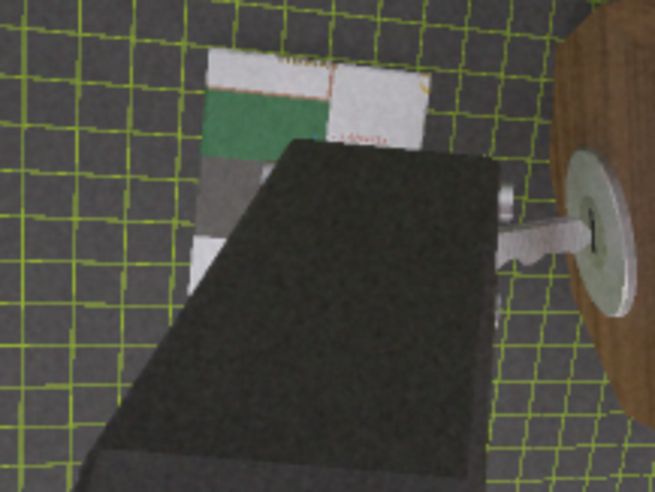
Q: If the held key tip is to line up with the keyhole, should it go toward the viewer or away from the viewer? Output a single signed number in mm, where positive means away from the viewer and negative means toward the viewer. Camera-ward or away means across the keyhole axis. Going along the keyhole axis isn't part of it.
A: 4

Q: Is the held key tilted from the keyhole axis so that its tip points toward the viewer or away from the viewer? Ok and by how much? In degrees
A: away, 12 degrees

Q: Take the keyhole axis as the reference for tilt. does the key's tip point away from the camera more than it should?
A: yes

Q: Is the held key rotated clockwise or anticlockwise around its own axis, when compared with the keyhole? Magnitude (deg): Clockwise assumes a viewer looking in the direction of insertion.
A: Hard to tell from this view: somewhere between 29 degrees clockwise and 2 degrees anticlockwise. A closer look or another angle would help.
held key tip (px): (588, 234)
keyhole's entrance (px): (592, 232)
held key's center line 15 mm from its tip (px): (514, 247)
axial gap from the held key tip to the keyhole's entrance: 2 mm
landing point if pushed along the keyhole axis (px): (600, 232)
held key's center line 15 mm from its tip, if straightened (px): (508, 249)
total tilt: 12 degrees
